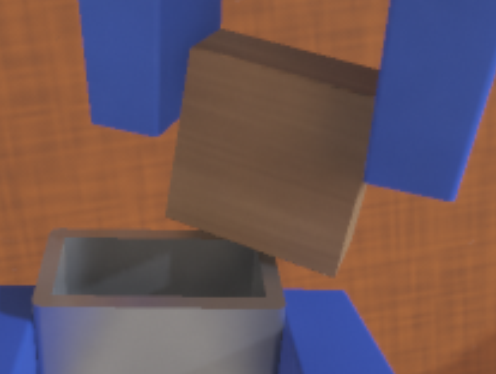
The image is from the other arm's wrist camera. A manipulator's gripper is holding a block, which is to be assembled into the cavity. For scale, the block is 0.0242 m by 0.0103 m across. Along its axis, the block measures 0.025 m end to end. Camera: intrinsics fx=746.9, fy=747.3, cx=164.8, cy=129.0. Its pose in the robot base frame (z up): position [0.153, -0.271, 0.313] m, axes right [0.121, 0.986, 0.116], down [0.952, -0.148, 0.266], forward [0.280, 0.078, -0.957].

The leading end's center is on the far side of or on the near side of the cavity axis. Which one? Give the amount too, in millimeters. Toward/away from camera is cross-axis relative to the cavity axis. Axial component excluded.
Far side, 8 mm
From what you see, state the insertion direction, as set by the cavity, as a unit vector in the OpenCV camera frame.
[-0.02, 0.90, 0.43]
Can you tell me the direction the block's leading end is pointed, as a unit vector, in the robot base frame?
[0.96, -0.22, -0.19]
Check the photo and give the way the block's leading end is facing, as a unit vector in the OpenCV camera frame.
[-0.13, 0.89, 0.43]
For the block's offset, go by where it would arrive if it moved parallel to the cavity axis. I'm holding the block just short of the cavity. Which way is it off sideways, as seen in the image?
Right.
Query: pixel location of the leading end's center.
[258, 229]
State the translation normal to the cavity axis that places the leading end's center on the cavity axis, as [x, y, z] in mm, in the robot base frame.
[-0.9, -14.4, 4.9]
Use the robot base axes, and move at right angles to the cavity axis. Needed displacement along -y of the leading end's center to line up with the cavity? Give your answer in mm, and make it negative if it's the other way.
14
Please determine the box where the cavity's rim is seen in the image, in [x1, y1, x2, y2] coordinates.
[51, 237, 266, 297]
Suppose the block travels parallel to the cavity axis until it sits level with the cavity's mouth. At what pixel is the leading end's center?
[257, 239]
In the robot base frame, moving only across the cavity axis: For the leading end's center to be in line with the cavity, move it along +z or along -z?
+z
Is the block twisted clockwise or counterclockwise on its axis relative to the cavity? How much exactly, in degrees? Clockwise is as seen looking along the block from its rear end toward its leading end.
Clockwise, 24.9 degrees
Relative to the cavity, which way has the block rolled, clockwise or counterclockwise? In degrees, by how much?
Clockwise, 24.9 degrees
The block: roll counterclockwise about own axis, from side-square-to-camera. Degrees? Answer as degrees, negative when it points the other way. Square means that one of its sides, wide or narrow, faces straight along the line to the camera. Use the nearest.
-12.1
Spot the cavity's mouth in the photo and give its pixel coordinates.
[159, 265]
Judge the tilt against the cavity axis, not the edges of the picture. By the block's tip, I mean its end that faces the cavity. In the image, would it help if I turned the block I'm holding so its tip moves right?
Yes
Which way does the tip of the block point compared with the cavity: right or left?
Left
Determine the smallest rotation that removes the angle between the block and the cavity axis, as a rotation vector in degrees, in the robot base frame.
[1, -1, 6]
